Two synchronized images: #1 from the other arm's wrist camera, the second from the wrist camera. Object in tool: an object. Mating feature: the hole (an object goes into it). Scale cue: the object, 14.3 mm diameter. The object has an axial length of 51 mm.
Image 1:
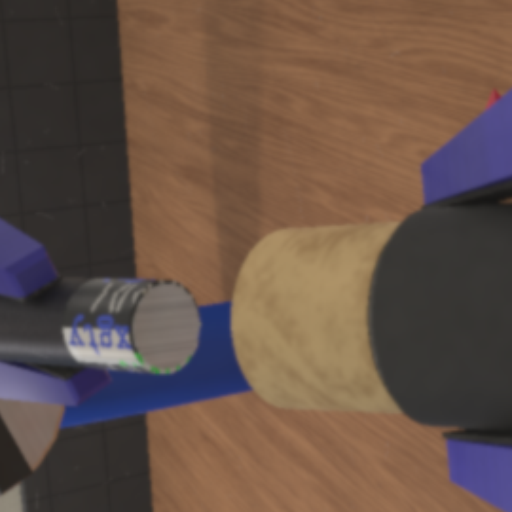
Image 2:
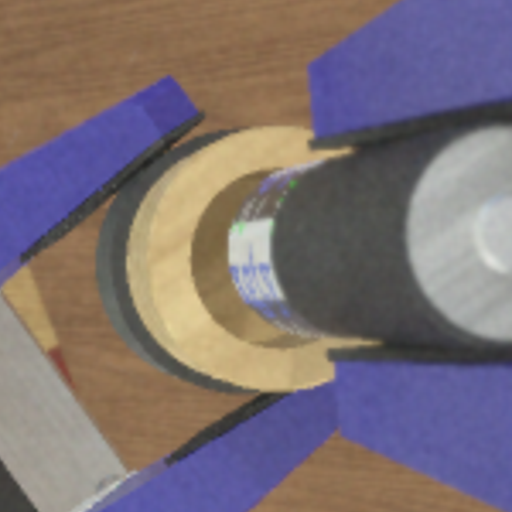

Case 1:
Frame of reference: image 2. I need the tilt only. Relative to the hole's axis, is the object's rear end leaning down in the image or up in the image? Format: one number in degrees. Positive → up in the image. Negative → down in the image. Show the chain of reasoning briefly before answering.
Tip at (311,250)
30 mm back along its center line: (414,241)
If it were straight, that would be at (385,243)
The difference has a component of 2.4 px up in the image
At about 14.38 px/mm, that's 2.4 / 14.38 = 0.2 mm
Its rear end leans asin(0.2 / 30) = 0° that way
Answer: 0
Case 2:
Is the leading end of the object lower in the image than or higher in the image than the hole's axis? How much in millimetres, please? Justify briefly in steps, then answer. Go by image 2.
Tip at (311,250), hole at (280,258)
Gap along the axis ≈ 23.3 mm
Pushed straight in, it lands at (268,254)
Its miss has a component of 4.1 px up in the image
Scale that way ≈ 10.61 px/mm
Offset = 4.1 / 10.61 = 0.4 mm
Answer: higher, 0.4 mm
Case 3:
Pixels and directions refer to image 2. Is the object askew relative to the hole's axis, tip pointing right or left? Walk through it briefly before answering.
Tip at (311,250)
30 mm back along its center line: (414,241)
If it were straight, that would be at (385,243)
The difference has a component of 29.0 px right
At about 14.04 px/mm, that's 29.0 / 14.04 = 2.1 mm
Its rear end leans asin(2.1 / 30) = 4° that way, so its tip points left
Answer: left
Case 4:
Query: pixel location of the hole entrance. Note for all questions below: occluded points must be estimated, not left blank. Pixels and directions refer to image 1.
(290,318)
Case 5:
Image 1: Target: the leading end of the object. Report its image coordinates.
(167,326)
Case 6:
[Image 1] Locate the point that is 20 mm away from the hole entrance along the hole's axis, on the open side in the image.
(186,319)
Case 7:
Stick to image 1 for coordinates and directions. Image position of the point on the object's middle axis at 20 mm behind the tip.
(83,322)
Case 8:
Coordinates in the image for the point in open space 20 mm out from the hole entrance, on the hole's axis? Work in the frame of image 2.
(317,255)
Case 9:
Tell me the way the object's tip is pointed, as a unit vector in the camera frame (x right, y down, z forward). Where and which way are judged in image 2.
[-0.25, 0.06, 0.96]
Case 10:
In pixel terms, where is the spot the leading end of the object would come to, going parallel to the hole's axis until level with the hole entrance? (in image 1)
(287,325)
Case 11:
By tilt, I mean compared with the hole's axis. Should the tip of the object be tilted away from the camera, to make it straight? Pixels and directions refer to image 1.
Yes
